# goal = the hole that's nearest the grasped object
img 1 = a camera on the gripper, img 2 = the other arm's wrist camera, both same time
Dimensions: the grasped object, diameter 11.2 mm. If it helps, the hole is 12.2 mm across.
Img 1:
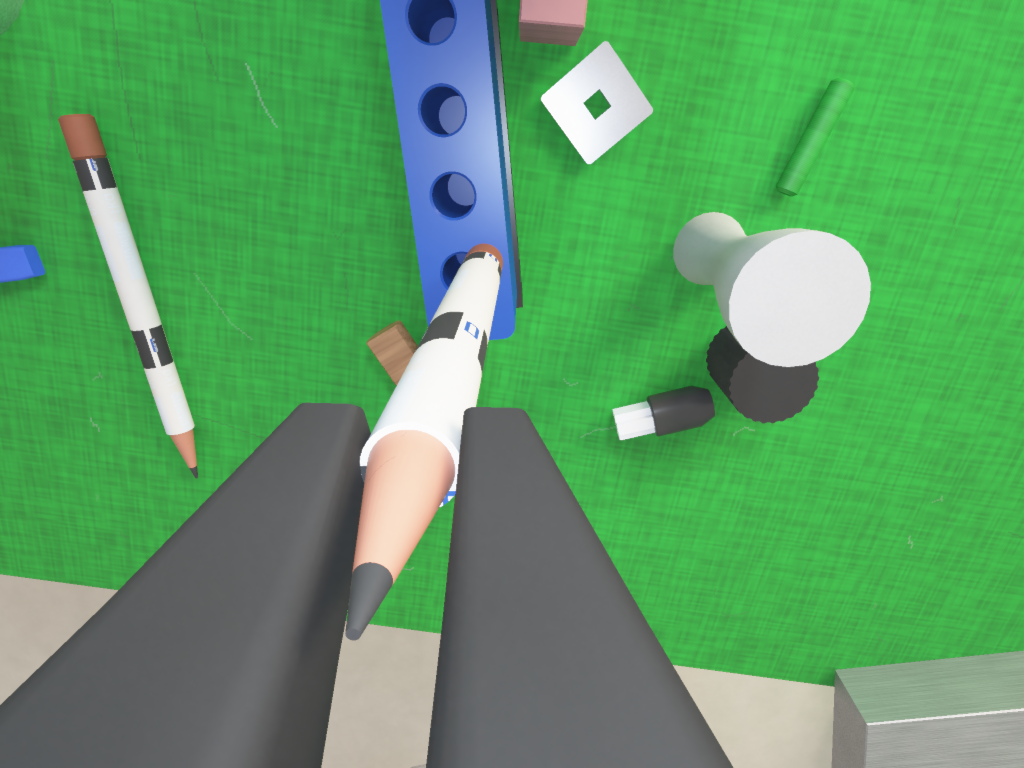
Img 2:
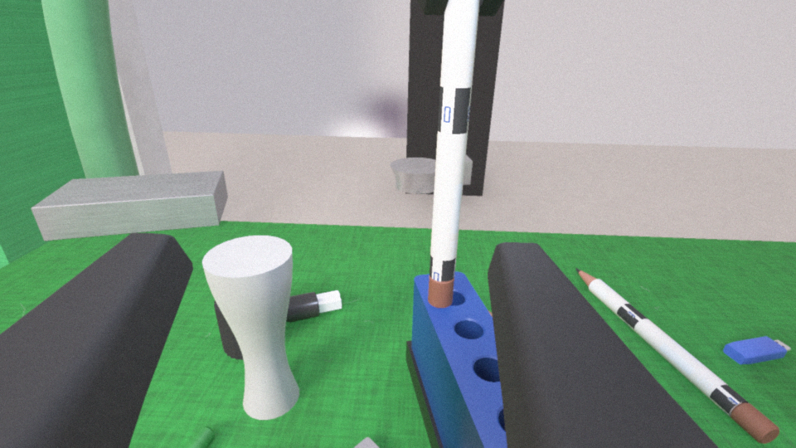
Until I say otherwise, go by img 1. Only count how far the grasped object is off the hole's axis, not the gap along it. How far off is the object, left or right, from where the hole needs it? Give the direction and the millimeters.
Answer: 7 mm right
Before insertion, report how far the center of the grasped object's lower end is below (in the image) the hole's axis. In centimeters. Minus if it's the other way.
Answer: -0.4
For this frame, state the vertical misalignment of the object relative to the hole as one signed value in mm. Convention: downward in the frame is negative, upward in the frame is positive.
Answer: +4 mm
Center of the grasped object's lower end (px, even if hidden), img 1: [484, 262]
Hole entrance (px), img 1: [462, 274]
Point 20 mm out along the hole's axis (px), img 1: [455, 289]
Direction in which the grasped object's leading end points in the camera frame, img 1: [0.02, -0.37, 0.93]
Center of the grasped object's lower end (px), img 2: [439, 302]
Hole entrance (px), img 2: [452, 297]
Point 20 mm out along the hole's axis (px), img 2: [455, 260]
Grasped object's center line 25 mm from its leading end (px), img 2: [443, 254]
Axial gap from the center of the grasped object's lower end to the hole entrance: 0.0 cm
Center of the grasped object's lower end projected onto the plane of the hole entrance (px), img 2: [439, 302]
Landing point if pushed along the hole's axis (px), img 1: [484, 261]
